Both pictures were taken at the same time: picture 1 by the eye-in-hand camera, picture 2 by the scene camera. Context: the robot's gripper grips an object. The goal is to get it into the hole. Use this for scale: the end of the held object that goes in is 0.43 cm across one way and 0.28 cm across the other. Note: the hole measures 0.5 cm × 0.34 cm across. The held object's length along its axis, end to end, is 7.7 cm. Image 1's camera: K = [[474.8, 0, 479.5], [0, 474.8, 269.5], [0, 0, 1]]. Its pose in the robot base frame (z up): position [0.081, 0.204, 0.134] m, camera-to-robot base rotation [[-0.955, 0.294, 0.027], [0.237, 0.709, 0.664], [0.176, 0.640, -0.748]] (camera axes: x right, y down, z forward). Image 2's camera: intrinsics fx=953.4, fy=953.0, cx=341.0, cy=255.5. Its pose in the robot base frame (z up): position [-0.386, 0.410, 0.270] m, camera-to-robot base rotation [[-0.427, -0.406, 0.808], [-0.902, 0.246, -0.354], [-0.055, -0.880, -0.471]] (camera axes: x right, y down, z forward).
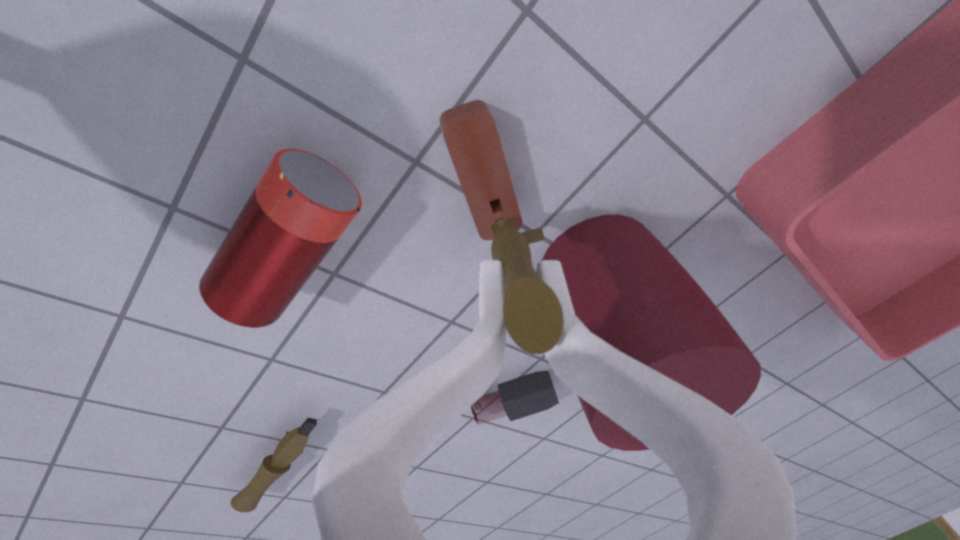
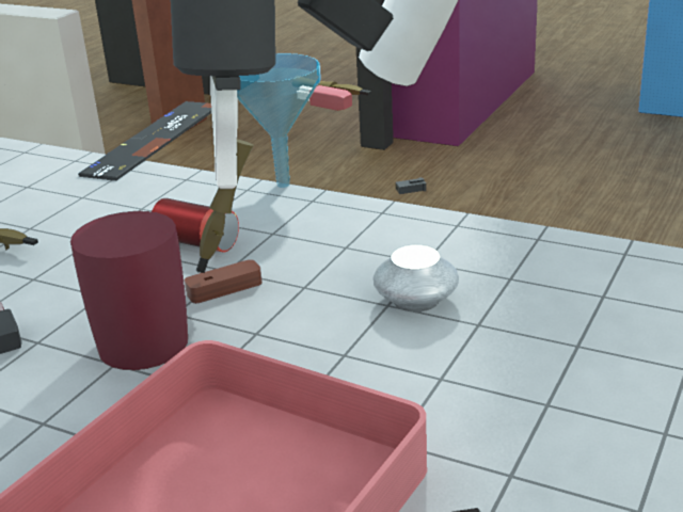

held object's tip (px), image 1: (500, 225)
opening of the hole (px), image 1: (496, 205)
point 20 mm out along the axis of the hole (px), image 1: (510, 244)
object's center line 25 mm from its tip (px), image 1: (507, 242)
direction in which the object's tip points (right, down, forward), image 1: [-0.02, -0.28, 0.96]
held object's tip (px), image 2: (200, 271)
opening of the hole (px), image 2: (208, 278)
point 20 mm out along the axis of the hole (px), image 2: (203, 246)
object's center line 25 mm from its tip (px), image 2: (213, 230)
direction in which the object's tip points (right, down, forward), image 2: [-0.33, 0.91, 0.24]
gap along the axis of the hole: 5 mm
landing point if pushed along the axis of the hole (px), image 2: (201, 279)
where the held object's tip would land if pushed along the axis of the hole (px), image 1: (497, 216)
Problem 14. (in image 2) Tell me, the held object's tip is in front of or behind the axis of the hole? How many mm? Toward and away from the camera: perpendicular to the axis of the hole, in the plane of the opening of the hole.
1 mm in front
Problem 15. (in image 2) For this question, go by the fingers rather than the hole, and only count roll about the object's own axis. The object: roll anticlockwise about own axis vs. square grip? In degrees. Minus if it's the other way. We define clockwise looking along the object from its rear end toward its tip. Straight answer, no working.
17
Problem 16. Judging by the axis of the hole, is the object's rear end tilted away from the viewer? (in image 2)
yes
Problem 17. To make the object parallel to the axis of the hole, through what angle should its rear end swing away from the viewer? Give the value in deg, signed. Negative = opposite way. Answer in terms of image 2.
-9
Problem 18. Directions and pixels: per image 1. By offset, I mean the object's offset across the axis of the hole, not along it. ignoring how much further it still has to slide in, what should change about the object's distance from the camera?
make it closer
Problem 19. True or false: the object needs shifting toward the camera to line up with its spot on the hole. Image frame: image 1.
True
